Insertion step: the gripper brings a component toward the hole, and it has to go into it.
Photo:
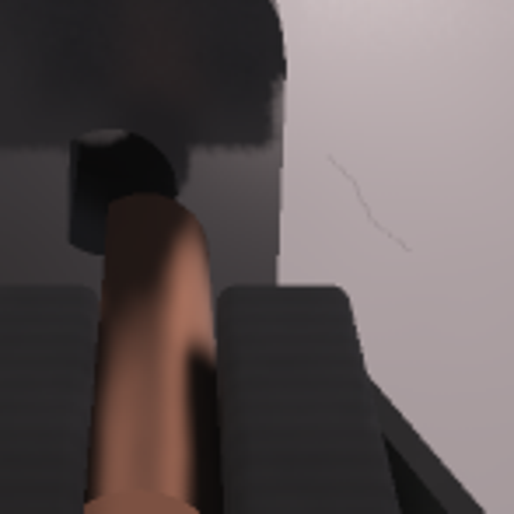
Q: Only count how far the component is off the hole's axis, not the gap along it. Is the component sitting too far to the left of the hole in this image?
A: No
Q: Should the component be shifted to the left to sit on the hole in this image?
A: Yes
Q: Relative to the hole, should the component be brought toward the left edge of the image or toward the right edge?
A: It should be brought toward the left edge.
